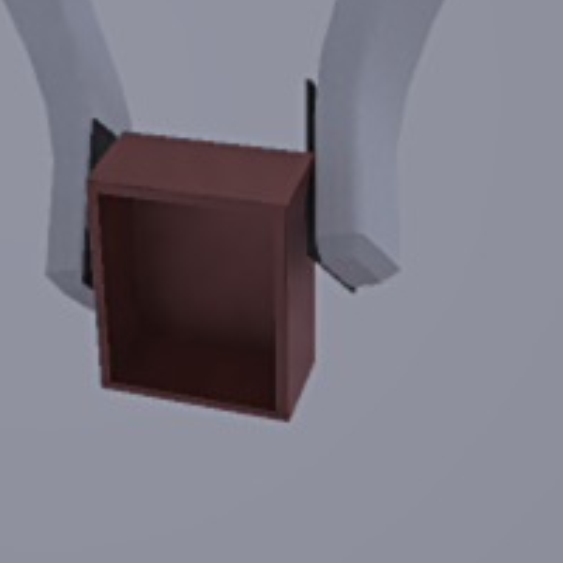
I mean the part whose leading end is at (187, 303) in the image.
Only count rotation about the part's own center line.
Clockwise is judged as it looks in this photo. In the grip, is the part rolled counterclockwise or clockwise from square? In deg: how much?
Clockwise, 17.0°
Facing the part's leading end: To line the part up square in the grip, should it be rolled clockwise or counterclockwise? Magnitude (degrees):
Counterclockwise, 17.0°
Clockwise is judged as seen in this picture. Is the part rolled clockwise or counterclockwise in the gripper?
Clockwise
